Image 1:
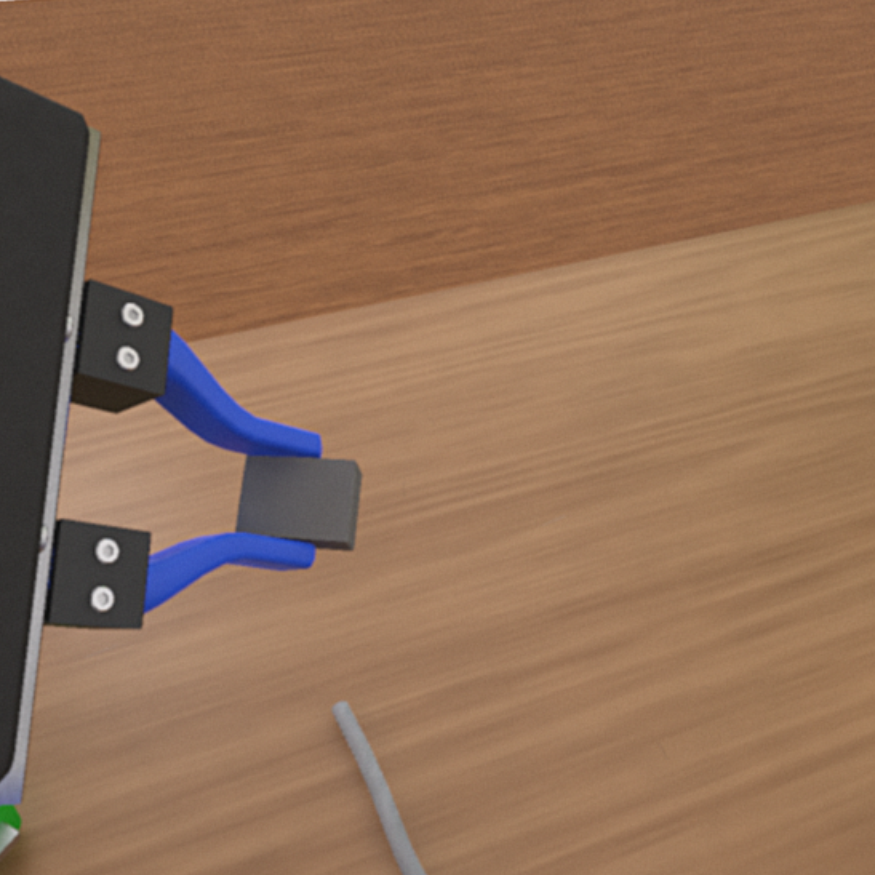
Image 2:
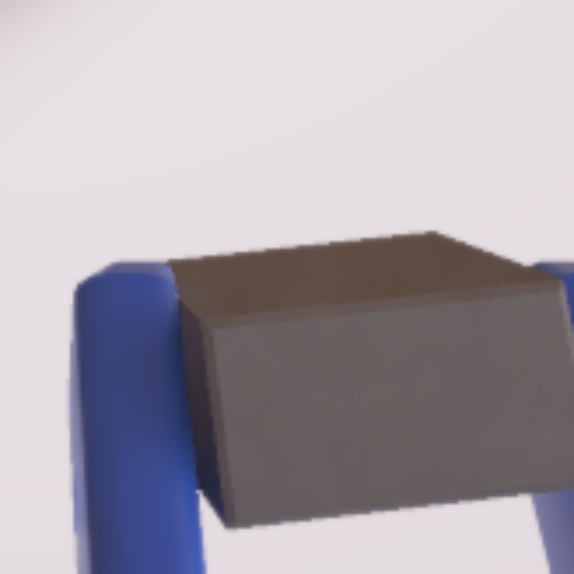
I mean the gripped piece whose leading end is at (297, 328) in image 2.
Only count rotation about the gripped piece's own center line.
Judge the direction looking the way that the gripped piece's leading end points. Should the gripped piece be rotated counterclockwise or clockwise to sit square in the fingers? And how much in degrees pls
5 degrees clockwise
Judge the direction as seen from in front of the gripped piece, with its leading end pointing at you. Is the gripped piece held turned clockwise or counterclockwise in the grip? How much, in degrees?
5 degrees clockwise
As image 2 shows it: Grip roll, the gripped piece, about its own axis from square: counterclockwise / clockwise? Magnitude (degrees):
5 degrees counterclockwise
